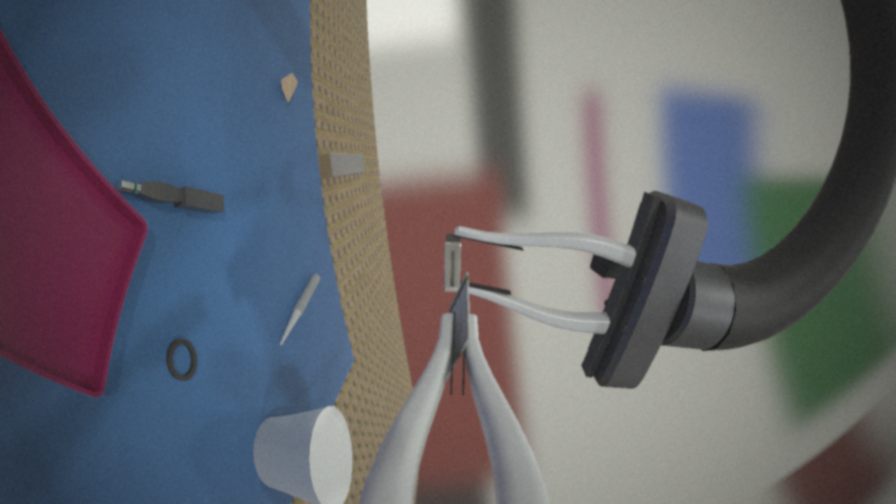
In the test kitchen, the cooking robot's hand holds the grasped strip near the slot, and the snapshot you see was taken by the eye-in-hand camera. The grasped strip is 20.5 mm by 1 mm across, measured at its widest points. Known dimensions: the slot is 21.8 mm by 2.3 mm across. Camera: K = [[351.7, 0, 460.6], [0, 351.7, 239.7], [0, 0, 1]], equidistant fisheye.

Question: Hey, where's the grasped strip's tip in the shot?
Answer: (458, 289)
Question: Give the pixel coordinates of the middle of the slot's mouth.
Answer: (452, 269)
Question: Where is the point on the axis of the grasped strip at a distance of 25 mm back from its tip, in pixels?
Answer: (458, 315)
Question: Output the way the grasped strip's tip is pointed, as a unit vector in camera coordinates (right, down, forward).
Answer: [0.01, -0.29, 0.96]
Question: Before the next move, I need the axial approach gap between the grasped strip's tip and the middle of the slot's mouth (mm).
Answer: 29
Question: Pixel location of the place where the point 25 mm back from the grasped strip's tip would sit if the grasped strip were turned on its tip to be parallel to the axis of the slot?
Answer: (458, 315)
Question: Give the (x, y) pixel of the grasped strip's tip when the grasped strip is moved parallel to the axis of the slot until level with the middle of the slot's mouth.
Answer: (459, 267)
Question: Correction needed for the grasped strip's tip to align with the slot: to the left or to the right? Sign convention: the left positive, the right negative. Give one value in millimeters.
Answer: 4
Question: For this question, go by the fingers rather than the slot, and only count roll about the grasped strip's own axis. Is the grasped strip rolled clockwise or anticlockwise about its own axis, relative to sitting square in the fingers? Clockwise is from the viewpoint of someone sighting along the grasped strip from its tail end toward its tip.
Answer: clockwise
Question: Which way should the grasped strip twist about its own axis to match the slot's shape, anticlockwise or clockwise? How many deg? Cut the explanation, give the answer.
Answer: 23 deg anticlockwise
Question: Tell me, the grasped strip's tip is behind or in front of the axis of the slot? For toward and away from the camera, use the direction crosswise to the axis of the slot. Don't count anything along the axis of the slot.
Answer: in front
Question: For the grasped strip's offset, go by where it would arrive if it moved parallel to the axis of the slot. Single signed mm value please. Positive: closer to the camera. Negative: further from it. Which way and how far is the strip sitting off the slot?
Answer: 1
